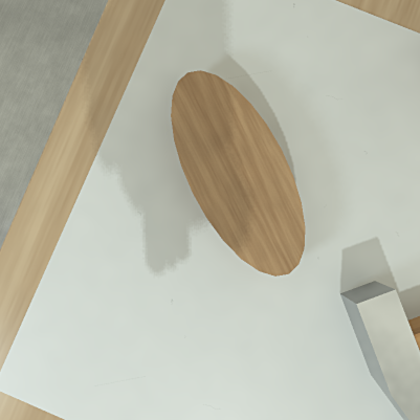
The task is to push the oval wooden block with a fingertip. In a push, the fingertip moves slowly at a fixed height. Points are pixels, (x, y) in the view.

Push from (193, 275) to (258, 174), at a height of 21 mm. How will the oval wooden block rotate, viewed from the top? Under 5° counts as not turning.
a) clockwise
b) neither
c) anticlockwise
c
